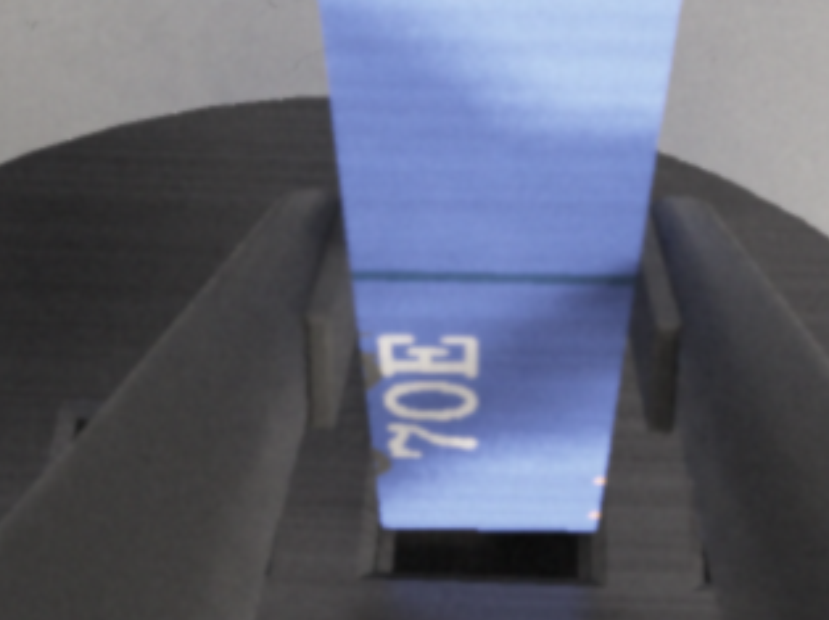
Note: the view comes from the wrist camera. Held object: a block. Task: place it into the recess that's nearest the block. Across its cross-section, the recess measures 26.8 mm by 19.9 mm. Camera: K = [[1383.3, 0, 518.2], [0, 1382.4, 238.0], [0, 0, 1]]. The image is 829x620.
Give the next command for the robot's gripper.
Move the block 1 mm toward the viewer. Then guide it straight in.
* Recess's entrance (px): (485, 495)
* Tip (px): (490, 460)
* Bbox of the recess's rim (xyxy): [372, 422, 592, 572]
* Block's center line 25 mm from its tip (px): (492, 351)
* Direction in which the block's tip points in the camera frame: [-0.03, 0.60, 0.80]
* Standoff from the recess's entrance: 7 mm
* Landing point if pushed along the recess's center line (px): (490, 485)
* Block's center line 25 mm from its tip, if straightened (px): (492, 351)
